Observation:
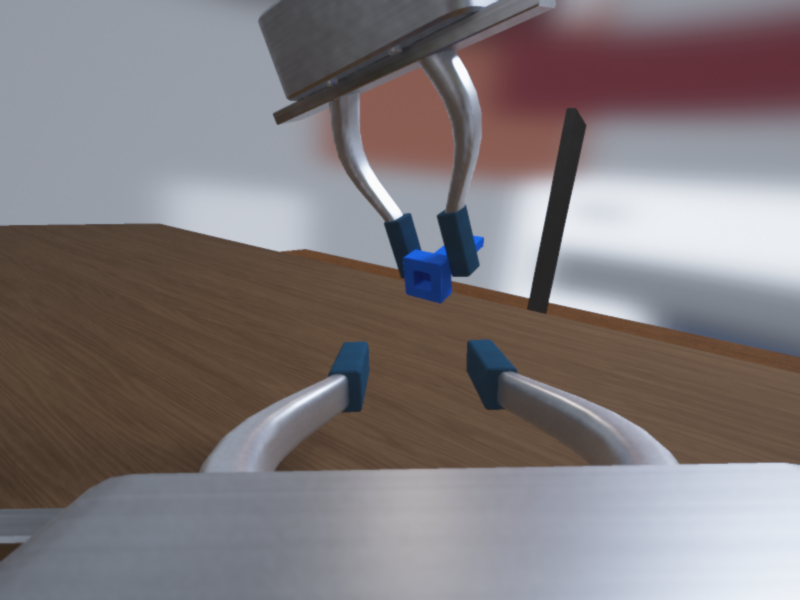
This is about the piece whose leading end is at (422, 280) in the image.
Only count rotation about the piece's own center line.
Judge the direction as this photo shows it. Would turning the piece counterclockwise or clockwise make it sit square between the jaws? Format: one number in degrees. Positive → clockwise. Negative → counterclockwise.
-14.1
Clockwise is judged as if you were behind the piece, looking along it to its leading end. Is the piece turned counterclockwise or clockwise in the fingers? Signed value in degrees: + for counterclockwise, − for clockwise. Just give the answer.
14.1
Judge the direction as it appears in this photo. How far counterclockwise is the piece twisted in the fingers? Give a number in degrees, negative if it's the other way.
-14.1
